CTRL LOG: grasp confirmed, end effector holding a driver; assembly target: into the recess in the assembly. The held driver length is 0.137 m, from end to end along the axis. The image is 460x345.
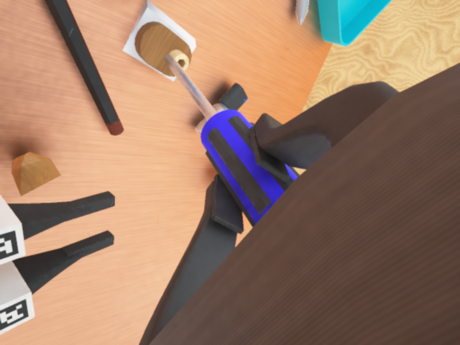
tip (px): (168, 58)
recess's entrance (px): (181, 63)
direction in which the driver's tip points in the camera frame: [-0.45, -0.66, 0.60]
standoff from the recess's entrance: 0.9 mm
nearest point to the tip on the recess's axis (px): (181, 64)
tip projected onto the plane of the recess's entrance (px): (167, 57)
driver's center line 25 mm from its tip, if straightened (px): (186, 74)

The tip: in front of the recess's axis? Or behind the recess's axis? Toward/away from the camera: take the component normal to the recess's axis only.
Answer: in front

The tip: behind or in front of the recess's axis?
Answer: in front

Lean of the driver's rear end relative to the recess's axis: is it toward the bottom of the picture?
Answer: yes

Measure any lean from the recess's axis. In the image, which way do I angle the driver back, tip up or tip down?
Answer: Tip down

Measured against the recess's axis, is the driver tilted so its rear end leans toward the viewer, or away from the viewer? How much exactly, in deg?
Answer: 4 degrees toward
